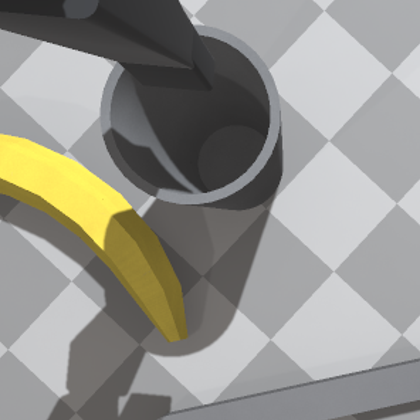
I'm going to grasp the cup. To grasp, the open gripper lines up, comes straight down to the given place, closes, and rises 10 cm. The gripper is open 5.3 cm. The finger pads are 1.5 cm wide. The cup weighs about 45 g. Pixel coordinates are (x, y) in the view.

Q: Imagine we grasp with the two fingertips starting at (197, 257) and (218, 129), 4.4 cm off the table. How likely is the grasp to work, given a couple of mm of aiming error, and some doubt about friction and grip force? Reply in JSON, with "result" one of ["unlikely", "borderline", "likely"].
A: {"result": "likely"}
